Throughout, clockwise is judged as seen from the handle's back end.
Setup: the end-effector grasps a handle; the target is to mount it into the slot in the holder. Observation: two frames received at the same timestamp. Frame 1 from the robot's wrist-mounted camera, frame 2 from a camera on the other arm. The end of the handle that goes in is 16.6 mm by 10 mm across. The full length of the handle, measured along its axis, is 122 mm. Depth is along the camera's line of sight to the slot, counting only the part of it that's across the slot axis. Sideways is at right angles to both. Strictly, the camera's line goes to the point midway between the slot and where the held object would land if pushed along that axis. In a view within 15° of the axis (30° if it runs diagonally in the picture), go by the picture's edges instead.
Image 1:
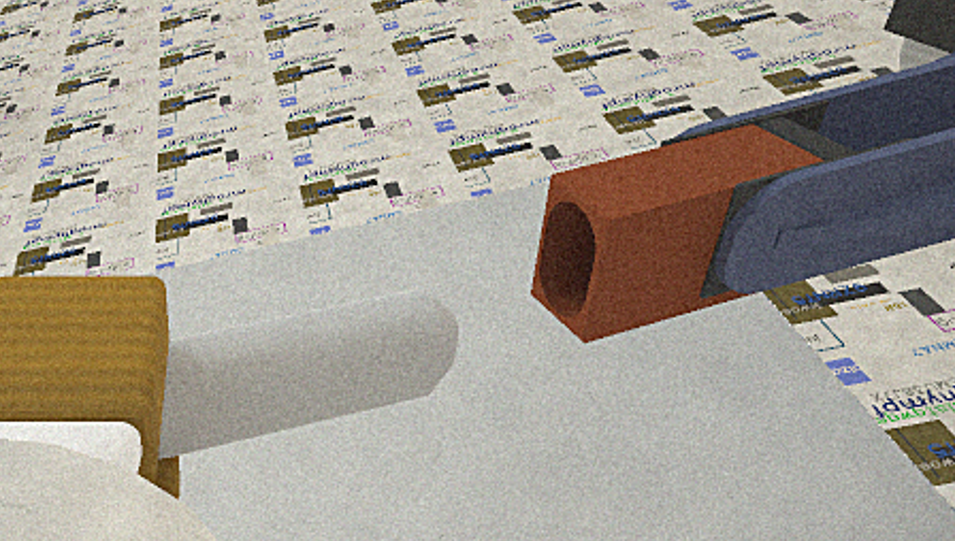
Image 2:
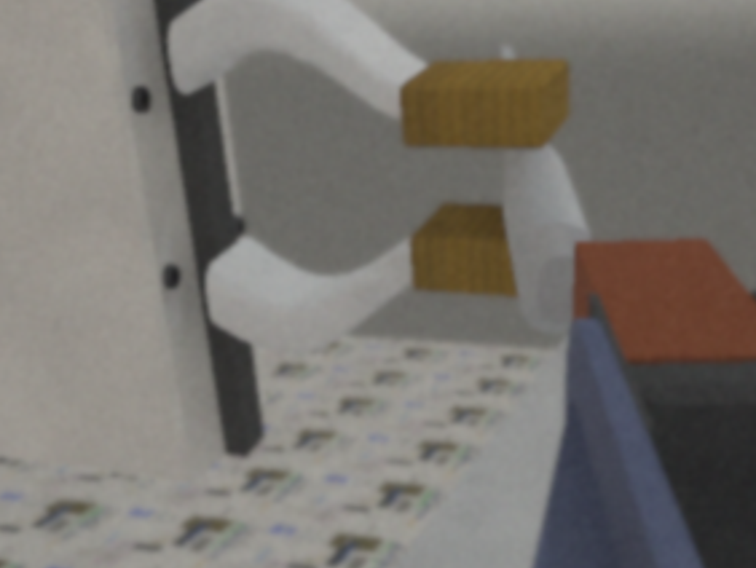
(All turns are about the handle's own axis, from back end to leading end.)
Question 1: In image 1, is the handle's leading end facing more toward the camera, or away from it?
away
